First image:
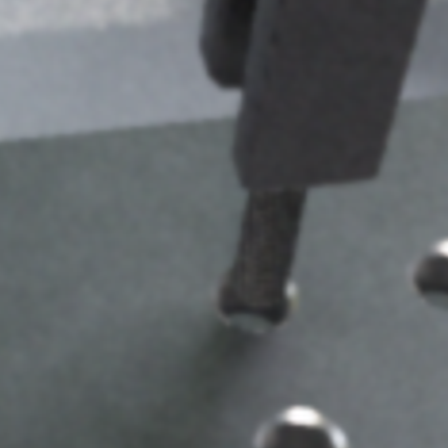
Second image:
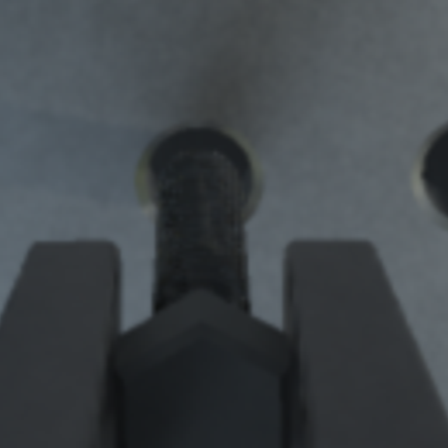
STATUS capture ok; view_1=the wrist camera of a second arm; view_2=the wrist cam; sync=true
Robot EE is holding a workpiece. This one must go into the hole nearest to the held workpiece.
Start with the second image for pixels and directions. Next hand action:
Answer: It's lined up and straight, so slide it straight in.
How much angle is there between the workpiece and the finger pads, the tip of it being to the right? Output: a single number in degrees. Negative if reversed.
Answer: 0
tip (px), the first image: (258, 286)
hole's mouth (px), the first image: (254, 298)
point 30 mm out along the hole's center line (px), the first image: (302, 56)
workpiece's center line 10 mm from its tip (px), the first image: (274, 209)
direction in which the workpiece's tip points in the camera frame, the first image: [-0.02, 0.61, 0.79]
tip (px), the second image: (199, 187)
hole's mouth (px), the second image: (199, 181)
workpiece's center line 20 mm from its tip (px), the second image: (201, 320)
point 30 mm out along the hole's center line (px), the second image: (200, 395)
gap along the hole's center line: 1.6 mm
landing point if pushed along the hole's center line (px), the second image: (199, 179)
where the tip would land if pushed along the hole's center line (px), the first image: (256, 298)
